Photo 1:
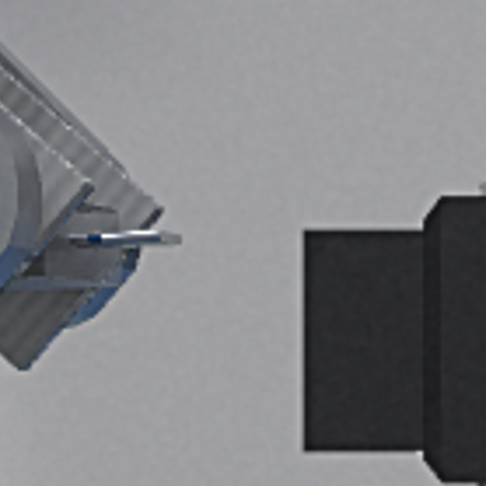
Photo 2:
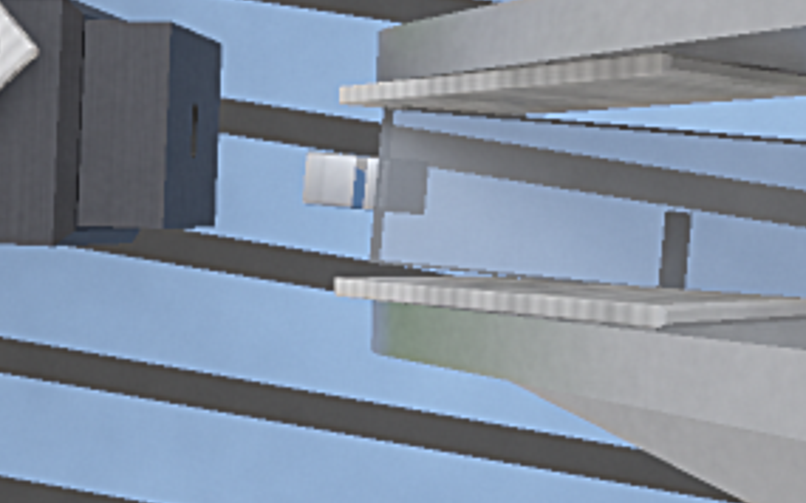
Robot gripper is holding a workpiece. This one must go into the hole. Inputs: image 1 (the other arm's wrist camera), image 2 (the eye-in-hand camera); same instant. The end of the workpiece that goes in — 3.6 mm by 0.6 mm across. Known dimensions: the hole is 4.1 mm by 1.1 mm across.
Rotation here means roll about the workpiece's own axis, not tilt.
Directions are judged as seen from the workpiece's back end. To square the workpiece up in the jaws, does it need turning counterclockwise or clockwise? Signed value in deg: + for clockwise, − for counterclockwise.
0
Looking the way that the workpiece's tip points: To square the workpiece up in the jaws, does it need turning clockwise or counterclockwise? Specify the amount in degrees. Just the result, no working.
0°
